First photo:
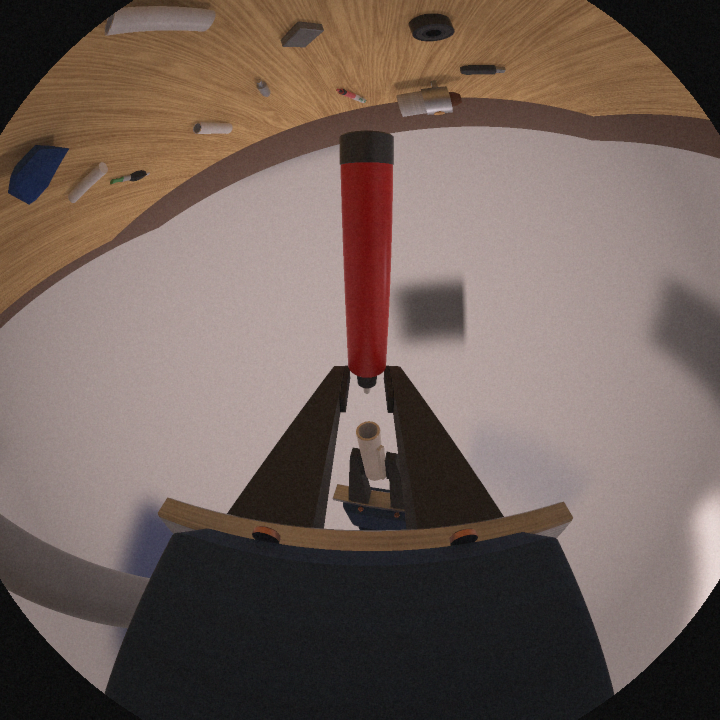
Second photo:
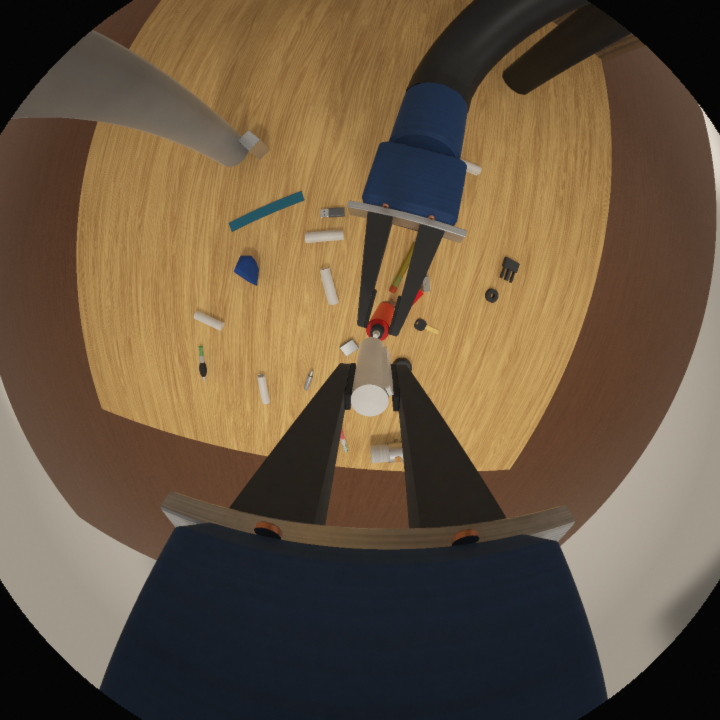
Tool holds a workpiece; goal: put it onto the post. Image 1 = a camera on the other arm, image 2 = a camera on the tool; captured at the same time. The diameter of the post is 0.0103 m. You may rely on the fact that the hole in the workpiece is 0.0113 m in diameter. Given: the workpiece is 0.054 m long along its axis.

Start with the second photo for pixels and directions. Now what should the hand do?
Tilt the workpiece's tail end 6 deg to the left, pivoting on its leading end. Move the workpiece 1 mm to the left and 1 mm further from the camera. Then push it straight on.
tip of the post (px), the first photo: [366, 391]
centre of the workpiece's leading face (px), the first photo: [367, 430]
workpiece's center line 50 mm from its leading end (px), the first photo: [374, 469]
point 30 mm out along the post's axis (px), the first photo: [366, 428]
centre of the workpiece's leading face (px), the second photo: [371, 348]
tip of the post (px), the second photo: [375, 336]
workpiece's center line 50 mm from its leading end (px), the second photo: [369, 394]
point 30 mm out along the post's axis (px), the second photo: [370, 350]
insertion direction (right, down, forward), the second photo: [0.16, -0.34, 0.93]
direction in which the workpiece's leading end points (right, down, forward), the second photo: [0.06, -0.39, 0.92]
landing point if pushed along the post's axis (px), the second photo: [377, 334]
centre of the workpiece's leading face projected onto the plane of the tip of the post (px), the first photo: [368, 393]
